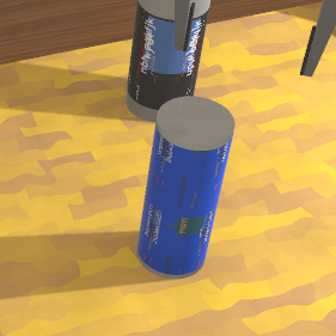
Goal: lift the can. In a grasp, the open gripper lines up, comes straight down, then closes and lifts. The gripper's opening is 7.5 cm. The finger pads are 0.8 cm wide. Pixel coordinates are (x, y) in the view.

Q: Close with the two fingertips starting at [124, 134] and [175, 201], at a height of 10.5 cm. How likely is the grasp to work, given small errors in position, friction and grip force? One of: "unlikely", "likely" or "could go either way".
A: unlikely
